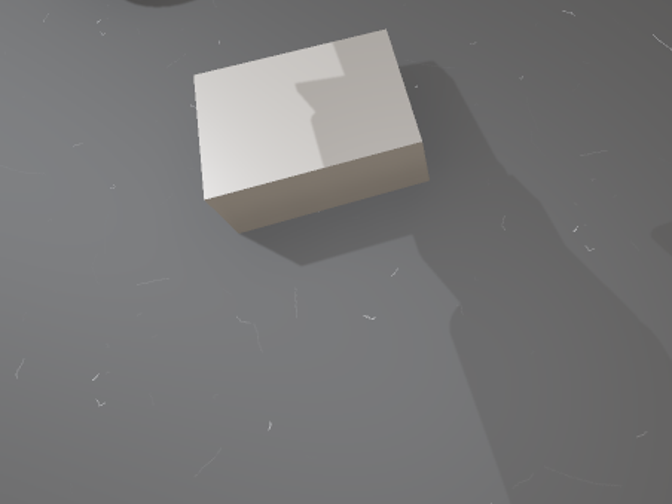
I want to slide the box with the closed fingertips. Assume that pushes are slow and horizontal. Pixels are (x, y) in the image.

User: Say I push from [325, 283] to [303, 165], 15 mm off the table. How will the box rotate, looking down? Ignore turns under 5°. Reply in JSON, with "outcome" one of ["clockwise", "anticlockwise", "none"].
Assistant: {"outcome": "clockwise"}
